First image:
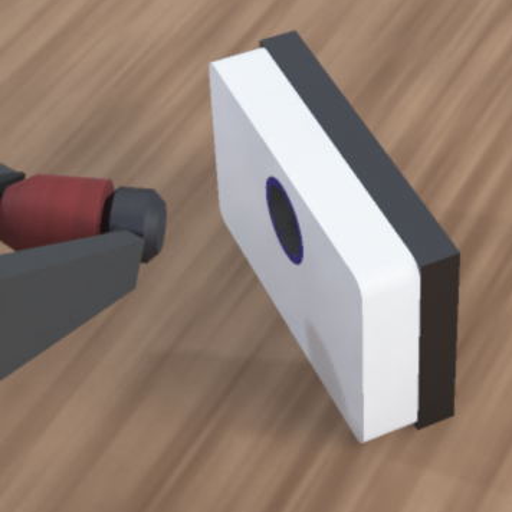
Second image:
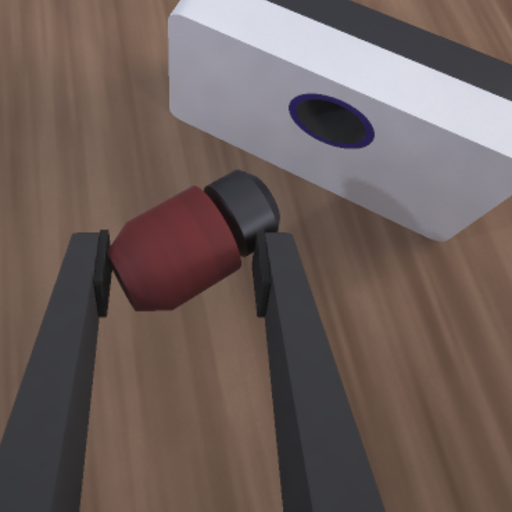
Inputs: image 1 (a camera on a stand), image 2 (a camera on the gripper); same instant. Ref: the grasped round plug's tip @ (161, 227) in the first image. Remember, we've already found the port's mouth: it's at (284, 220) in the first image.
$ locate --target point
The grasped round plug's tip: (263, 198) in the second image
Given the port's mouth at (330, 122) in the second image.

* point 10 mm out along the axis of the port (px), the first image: (247, 232)
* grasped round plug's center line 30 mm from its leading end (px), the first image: (41, 217)
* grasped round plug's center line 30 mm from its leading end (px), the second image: (155, 261)
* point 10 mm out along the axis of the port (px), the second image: (316, 152)
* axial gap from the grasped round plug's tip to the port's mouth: 30.1 mm
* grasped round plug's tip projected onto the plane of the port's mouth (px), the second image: (310, 103)
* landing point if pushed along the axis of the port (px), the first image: (273, 190)
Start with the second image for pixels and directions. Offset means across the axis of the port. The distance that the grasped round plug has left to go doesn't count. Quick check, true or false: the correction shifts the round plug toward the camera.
False
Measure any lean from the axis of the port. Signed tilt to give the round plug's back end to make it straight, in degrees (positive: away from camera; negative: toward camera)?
+2°
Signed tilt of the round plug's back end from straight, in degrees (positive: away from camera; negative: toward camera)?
-2°
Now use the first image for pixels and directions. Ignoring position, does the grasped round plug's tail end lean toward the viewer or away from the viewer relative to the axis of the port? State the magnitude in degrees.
away, 22°
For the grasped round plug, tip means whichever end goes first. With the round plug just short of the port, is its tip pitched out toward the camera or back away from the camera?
Out toward the camera
